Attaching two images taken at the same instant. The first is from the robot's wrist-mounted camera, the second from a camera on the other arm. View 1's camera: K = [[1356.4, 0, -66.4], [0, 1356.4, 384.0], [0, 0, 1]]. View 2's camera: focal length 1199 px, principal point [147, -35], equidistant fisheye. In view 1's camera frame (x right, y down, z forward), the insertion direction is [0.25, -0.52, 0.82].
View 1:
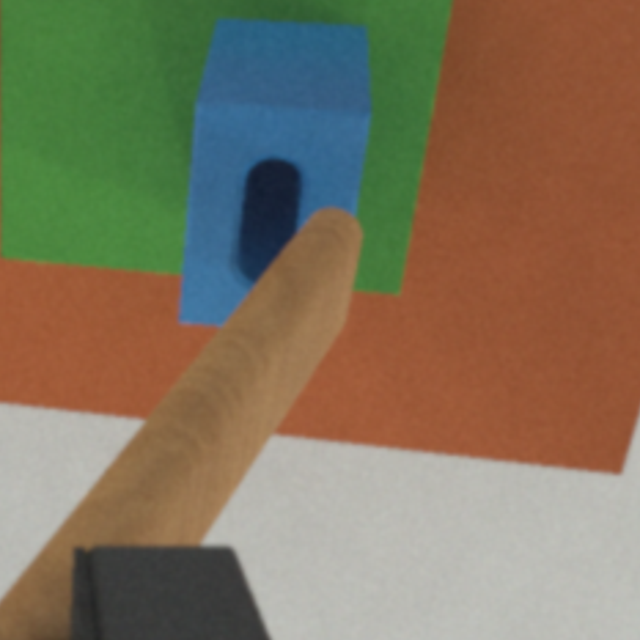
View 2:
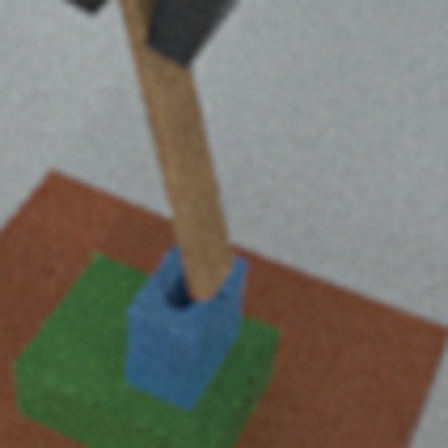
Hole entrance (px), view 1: [268, 225]
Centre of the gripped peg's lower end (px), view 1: [325, 273]
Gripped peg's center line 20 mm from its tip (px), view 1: [257, 367]
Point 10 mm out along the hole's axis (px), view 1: [263, 270]
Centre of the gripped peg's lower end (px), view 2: [213, 277]
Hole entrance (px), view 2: [189, 284]
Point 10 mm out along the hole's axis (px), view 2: [192, 254]
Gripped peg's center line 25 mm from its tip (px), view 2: [191, 184]
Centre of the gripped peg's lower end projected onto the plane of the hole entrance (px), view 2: [211, 298]
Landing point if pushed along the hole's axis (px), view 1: [326, 241]

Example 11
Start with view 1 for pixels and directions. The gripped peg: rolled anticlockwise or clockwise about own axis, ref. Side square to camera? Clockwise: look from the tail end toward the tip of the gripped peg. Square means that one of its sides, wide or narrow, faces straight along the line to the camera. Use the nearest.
Anticlockwise

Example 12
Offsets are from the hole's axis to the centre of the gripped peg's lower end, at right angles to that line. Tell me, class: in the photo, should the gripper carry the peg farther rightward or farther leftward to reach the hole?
It should carry it farther leftward.

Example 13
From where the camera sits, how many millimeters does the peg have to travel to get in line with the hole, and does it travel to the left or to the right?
5.6 mm, to the left

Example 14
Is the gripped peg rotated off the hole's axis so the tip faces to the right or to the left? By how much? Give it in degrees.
15 degrees right

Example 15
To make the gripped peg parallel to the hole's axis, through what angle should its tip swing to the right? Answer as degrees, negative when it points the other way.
-15

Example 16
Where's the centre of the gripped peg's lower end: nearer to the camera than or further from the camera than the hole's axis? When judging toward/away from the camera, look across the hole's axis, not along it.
Further

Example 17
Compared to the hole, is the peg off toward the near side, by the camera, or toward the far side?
Toward the far side, 1.5 mm.

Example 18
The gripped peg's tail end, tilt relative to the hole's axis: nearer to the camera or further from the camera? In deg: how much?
2 degrees nearer

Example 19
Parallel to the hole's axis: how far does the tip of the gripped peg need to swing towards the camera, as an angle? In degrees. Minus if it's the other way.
+2
